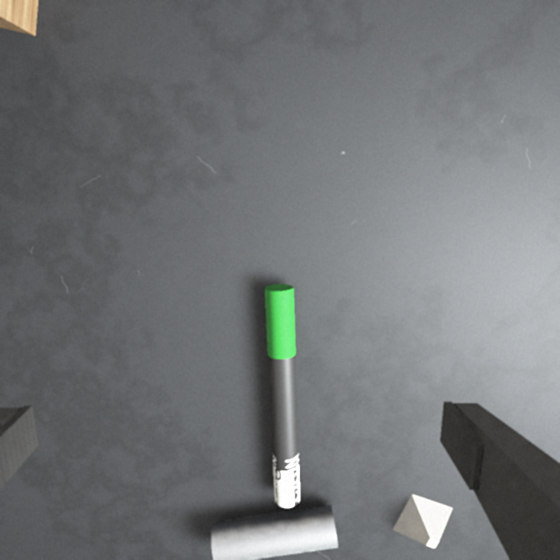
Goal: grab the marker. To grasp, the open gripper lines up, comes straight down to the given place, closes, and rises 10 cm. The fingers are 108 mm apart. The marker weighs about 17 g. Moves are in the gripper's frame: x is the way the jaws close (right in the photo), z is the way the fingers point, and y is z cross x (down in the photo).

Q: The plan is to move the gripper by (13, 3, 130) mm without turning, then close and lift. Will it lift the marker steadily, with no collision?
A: No

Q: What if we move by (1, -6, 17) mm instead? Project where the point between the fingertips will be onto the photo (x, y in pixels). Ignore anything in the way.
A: (248, 375)

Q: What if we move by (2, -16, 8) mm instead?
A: (247, 356)

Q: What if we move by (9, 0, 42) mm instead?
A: (273, 357)

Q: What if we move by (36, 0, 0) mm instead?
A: (375, 421)

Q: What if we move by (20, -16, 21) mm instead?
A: (310, 336)

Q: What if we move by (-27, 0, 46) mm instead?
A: (175, 353)
